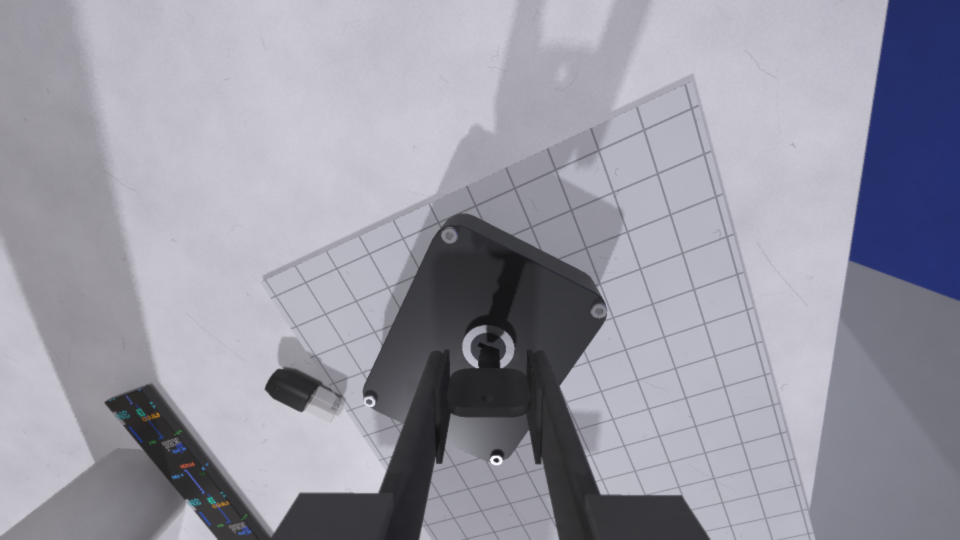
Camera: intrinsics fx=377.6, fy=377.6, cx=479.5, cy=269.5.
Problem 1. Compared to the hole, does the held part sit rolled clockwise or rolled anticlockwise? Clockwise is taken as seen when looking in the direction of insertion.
anticlockwise

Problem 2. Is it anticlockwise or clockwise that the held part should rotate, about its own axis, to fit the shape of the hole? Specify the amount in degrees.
clockwise, 27°

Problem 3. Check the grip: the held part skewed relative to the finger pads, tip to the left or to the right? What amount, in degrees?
0°

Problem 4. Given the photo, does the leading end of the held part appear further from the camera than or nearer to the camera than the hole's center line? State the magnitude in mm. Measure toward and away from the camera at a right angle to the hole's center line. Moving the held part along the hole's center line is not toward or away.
nearer, 1.2 mm

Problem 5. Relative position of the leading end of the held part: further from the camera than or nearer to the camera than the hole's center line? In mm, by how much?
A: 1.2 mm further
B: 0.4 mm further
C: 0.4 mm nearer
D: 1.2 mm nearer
D

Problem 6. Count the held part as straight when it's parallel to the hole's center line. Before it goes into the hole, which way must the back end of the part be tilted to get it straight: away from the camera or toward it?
The back end must be tilted 9° away from the camera.

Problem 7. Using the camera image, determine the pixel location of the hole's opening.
(488, 348)

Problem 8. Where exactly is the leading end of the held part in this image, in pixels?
(488, 348)

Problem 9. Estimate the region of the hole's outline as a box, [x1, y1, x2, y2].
[477, 341, 499, 355]

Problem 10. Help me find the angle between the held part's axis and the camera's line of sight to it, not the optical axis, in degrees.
23°

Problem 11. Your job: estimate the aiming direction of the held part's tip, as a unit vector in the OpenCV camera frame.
[0.02, -0.19, 0.98]

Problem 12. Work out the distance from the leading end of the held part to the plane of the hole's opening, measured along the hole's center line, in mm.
2.0 mm

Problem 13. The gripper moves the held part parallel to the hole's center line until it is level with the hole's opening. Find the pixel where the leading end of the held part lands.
(488, 346)

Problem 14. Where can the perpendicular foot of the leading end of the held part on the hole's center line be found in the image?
(487, 351)
